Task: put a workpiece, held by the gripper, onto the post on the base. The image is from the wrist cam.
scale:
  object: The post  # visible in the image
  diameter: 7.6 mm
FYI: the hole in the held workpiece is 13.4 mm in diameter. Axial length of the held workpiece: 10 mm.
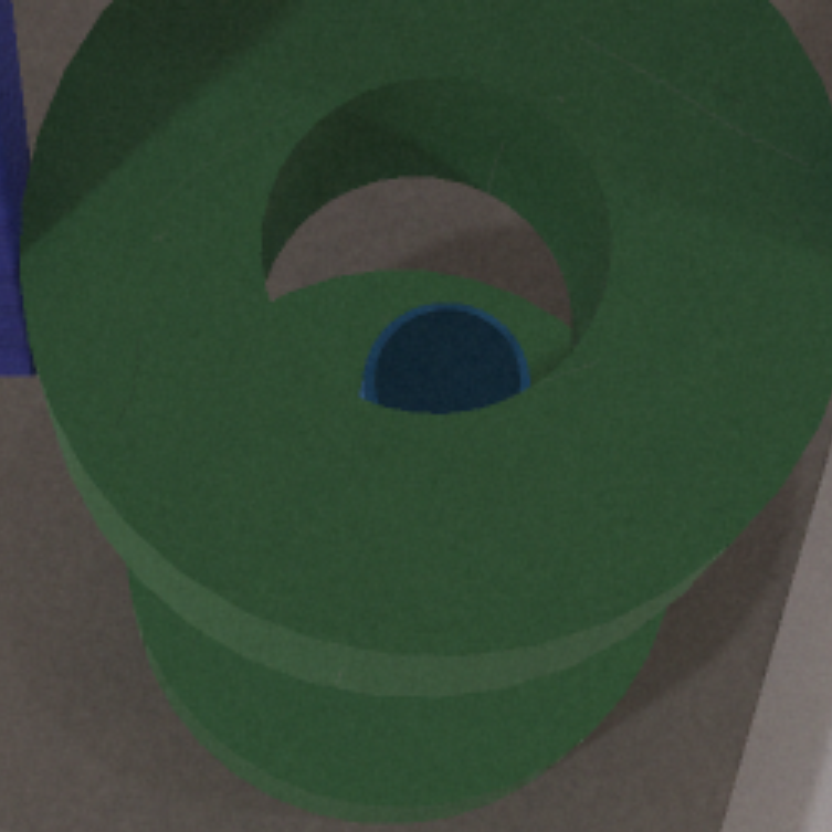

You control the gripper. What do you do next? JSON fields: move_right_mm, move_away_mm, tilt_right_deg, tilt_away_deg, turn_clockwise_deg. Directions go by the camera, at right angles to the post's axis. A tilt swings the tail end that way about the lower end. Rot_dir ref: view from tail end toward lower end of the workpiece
{"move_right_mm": 2.0, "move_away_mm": 0.0, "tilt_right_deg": 0, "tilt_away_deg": 0, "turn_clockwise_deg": 0}
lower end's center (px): [414, 327]
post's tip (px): [447, 379]
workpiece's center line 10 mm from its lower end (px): [434, 247]
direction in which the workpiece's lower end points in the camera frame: [0.06, 0.11, 0.99]
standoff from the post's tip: 5.9 mm
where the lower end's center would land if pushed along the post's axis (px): [404, 367]
